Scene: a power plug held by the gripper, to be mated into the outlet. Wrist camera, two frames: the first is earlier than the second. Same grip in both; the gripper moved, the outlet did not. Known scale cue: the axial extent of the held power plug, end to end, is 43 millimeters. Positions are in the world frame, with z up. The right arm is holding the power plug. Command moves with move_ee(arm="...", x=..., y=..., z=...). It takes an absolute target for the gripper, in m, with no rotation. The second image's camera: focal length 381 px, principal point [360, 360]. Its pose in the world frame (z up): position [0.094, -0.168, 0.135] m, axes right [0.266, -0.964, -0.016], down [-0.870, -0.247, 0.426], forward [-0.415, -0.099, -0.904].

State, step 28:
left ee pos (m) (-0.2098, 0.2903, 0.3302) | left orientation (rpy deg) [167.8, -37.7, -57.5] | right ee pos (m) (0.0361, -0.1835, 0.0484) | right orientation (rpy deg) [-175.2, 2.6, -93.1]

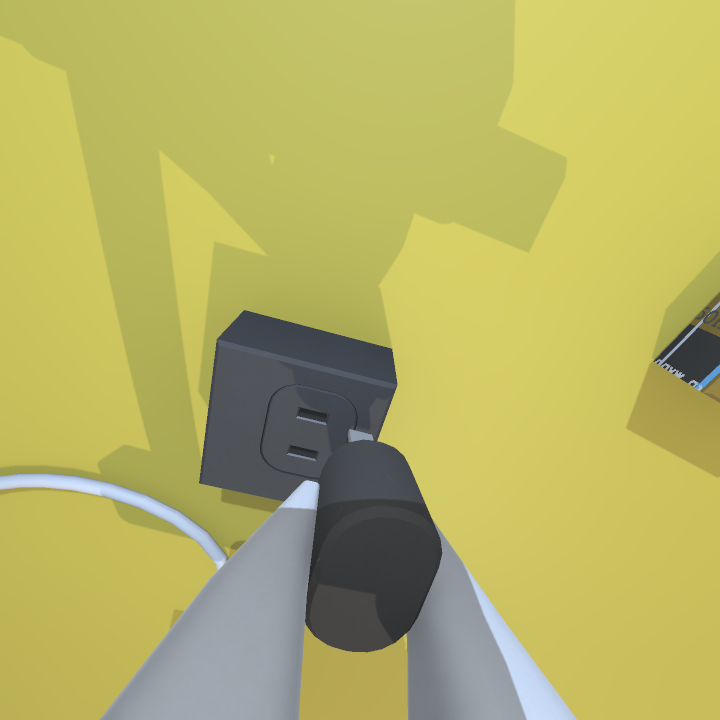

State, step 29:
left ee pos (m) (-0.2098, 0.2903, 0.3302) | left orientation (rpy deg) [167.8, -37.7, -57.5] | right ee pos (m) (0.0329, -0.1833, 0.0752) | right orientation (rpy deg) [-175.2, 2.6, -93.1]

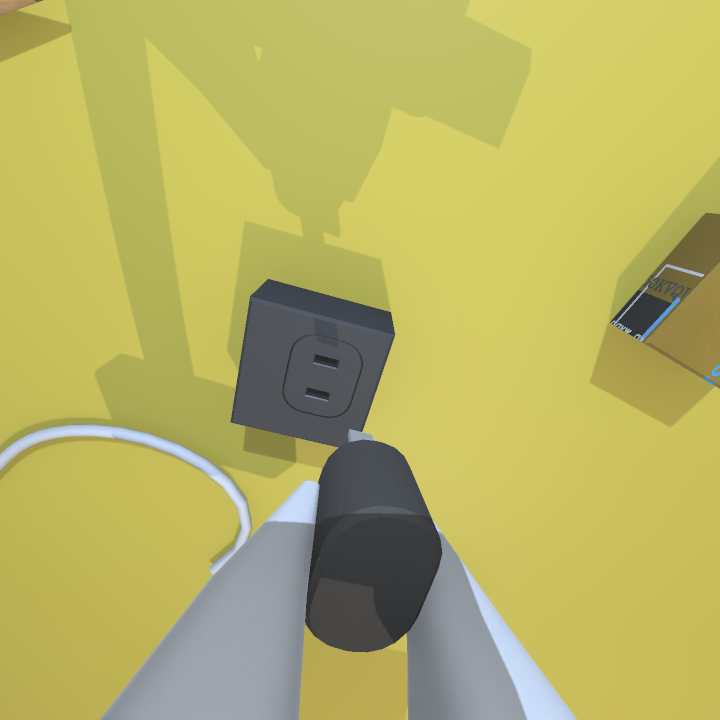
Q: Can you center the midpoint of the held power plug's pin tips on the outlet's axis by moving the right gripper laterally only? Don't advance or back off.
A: move_ee(arm="right", x=0.0369, y=-0.1706, z=0.0752)

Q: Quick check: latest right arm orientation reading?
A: [-175.2, 2.6, -93.1]
